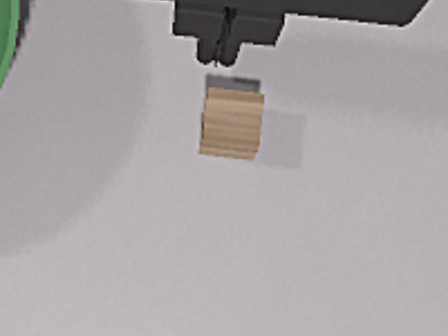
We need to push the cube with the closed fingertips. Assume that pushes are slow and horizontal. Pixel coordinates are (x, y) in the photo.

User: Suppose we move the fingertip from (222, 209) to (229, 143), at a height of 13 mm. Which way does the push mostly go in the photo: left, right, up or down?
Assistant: up

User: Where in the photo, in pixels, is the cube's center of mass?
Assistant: (230, 124)

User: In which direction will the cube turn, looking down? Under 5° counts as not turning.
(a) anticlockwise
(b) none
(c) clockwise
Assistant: b
